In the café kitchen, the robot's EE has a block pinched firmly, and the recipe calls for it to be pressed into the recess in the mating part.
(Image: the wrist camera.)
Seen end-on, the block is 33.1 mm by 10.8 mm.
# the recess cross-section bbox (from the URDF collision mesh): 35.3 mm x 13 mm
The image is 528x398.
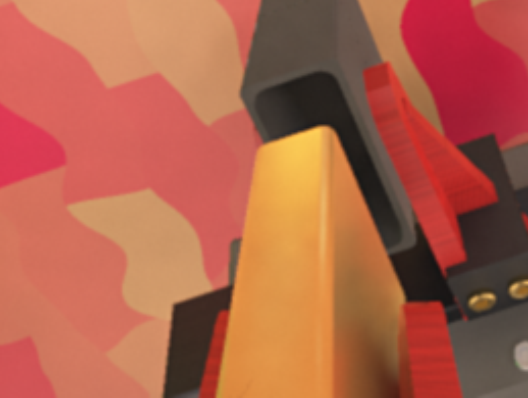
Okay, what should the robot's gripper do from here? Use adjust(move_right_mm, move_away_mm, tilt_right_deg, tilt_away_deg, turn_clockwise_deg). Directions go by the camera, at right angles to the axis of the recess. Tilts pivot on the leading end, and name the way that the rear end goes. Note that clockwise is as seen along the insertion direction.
adjust(-0.4, 0.1, 0, 0, -1)
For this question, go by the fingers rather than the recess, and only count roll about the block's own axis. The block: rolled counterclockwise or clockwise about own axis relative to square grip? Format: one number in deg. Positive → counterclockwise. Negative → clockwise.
19.8
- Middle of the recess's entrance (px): (332, 172)
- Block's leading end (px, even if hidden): (334, 226)
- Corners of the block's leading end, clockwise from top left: (260, 147), (328, 126), (400, 296), (340, 315)
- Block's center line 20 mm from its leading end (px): (333, 363)
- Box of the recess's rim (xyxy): [247, 65, 408, 267]
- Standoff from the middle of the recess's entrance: 10.9 mm
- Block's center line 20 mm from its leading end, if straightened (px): (333, 363)
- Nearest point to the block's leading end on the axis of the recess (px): (331, 226)
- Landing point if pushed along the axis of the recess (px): (334, 171)
